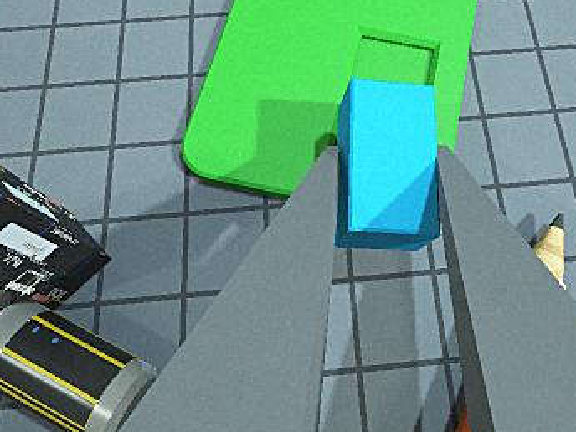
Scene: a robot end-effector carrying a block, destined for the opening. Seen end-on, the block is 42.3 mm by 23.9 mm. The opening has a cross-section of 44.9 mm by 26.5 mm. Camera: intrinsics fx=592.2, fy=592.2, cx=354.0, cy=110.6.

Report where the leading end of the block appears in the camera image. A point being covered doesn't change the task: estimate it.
[375, 178]

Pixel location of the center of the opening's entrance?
[386, 93]

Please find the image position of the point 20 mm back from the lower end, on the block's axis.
[391, 156]

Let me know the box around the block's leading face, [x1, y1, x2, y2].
[336, 112, 412, 249]

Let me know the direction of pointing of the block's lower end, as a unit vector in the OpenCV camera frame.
[-0.19, 0.40, 0.90]

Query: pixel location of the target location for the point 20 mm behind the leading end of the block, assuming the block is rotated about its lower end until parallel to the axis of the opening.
[378, 153]

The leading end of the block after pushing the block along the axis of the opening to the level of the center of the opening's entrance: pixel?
[373, 188]

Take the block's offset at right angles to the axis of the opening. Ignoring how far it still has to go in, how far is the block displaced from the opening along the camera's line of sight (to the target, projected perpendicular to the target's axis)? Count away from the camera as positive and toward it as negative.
-34 mm

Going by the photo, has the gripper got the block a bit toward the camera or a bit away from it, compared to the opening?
A bit toward the camera, 34 mm.

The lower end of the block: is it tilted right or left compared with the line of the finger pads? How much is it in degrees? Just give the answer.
left, 13°

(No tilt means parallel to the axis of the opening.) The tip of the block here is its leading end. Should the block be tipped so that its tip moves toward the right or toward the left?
Its tip should move toward the right.

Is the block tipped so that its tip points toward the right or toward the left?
Its tip points toward the left.

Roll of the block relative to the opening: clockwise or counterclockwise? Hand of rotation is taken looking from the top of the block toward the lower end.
counterclockwise
